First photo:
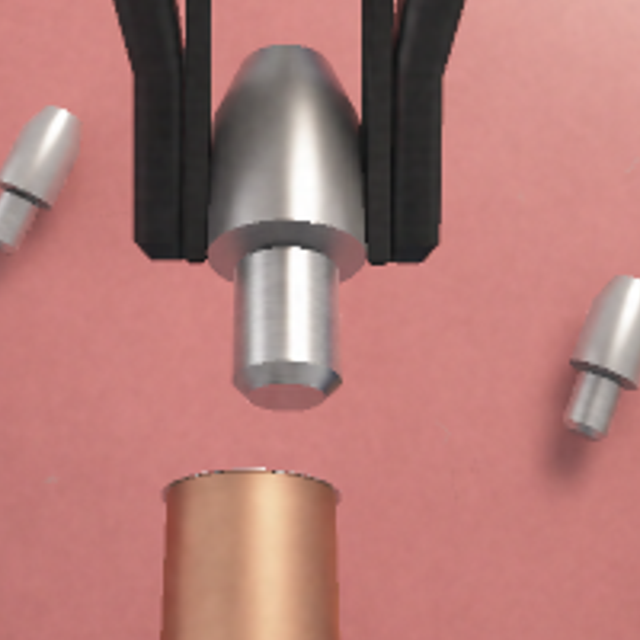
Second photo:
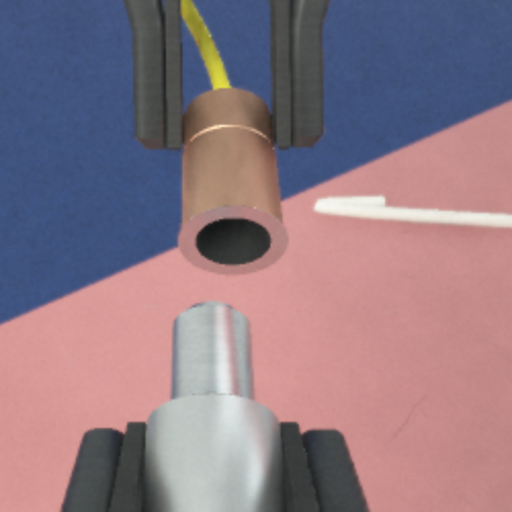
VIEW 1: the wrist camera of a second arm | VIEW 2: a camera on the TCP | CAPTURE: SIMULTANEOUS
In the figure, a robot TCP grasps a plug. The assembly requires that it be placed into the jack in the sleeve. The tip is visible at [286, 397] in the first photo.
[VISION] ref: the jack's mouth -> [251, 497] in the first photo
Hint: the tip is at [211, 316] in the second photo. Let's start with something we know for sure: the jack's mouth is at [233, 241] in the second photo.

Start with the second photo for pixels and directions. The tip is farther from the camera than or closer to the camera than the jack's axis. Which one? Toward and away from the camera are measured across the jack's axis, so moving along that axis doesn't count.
farther
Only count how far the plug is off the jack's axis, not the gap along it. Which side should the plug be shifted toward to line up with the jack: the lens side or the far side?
the lens side
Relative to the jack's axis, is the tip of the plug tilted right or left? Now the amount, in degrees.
0°
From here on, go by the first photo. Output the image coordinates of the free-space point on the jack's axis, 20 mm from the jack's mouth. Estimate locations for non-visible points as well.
[252, 280]
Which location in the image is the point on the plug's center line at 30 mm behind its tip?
[285, 119]
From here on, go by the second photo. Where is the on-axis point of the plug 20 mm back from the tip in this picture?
[213, 483]
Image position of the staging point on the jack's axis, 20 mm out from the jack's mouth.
[240, 384]
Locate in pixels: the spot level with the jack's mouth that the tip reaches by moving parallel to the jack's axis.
[210, 253]
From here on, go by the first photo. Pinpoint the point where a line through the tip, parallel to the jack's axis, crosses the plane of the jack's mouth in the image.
[287, 507]
